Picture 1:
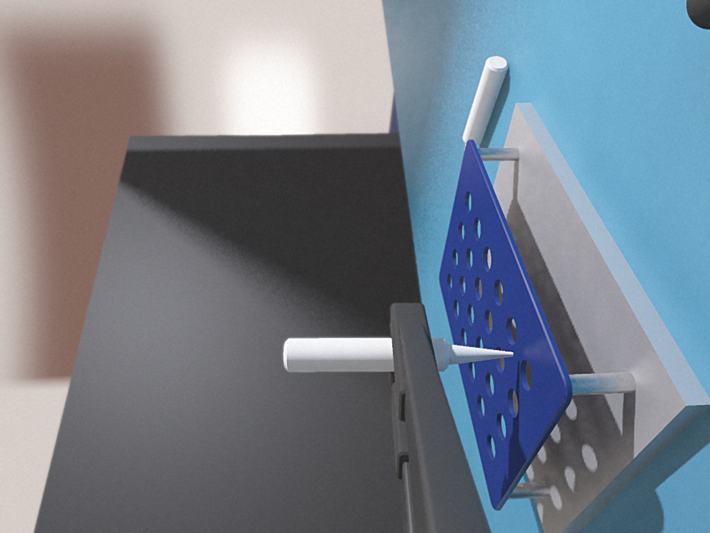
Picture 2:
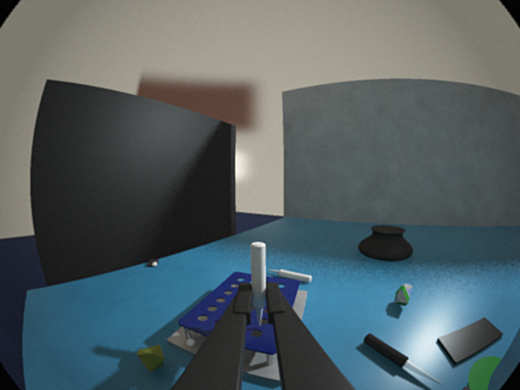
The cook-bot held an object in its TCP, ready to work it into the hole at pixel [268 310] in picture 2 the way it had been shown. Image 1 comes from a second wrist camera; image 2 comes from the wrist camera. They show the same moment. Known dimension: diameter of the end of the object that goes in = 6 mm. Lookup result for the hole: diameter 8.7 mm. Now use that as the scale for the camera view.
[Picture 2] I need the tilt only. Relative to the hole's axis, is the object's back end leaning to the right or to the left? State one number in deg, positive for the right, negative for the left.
-1

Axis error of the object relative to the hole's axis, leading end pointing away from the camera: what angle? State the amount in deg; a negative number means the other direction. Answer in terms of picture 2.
-4

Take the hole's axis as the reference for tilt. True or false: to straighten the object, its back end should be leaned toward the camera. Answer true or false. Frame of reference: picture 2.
true

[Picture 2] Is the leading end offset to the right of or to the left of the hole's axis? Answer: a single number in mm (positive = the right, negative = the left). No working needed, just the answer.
-6.9

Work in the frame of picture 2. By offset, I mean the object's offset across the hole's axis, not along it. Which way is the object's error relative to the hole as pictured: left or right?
Left

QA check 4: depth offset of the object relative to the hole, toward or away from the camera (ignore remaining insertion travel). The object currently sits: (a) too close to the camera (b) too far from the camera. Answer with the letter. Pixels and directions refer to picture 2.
a

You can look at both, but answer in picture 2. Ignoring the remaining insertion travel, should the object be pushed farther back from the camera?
Yes.
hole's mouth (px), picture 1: (498, 292)
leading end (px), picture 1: (512, 354)
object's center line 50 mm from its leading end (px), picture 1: (340, 354)
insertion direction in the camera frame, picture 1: [1.00, -0.03, 0.06]
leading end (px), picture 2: (259, 325)
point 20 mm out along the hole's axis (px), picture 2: (268, 291)
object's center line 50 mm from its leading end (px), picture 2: (258, 266)
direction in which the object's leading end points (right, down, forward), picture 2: [0.02, 1.00, -0.02]
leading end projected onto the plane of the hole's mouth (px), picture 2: (259, 327)
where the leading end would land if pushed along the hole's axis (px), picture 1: (519, 354)
